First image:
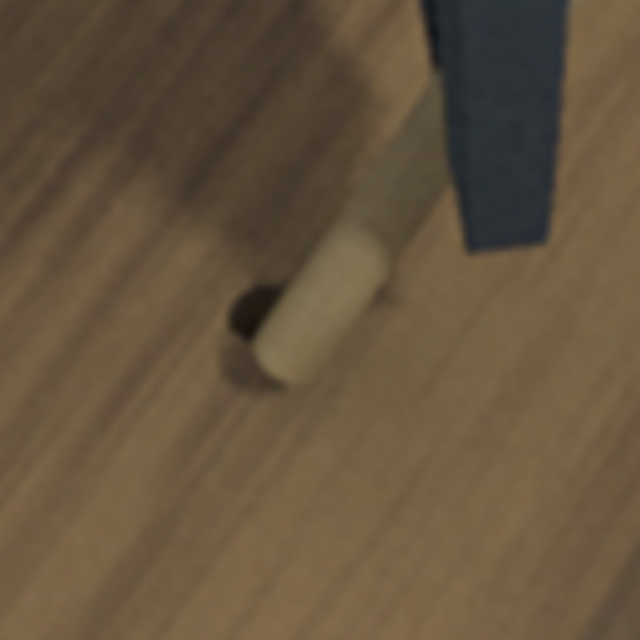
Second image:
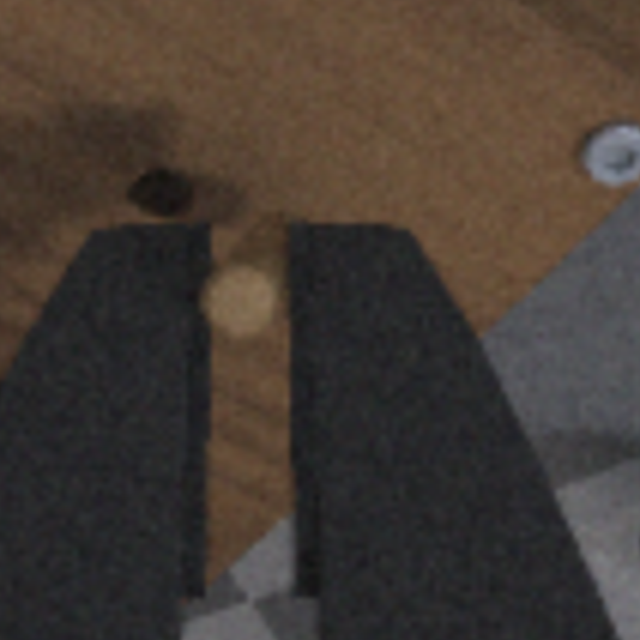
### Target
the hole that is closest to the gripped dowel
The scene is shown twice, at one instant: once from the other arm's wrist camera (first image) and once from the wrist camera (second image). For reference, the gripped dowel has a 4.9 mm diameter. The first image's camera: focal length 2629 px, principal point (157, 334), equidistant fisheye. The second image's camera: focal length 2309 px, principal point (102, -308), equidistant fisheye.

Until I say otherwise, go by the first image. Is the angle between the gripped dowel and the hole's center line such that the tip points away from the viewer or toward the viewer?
Toward
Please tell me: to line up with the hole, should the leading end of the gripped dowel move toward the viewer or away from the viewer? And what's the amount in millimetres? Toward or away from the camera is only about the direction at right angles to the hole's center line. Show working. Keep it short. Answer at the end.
The first image: tip at (282, 361), hole at (263, 311)
The second image: tip at (280, 239), hole at (161, 196)
Let g be the gap along the axis, d the offset away from the first image's camera, and s the offset to the right in the first image
s ≈ 0.8 mm
In the first image it looks -3.6 mm out along the axis: 0.61 g + 0.79 d = -3.6
In the second image it looks 10.0 mm across the axis (right is positive): -1.0 d - 0.09 s = 10.0
Solving: g = 7.1 mm, d = -10.1 mm
Answer: 10.1 mm away
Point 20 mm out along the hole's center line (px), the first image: (232, 130)
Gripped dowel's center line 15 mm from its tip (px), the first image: (385, 213)
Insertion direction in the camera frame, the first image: [0.13, 0.59, 0.79]
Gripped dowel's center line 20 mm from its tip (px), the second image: (259, 268)
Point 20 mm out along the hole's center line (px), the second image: (153, 352)
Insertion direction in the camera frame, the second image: [0.05, -0.43, 0.90]
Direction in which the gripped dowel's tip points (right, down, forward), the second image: [0.15, 0.12, 0.98]
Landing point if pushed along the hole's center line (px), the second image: (279, 185)
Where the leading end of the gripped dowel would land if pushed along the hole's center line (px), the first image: (292, 421)
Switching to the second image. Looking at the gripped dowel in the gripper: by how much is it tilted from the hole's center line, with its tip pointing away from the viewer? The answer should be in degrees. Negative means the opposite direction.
+33
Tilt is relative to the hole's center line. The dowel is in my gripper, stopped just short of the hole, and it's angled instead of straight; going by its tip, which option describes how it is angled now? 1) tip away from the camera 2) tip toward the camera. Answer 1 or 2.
1
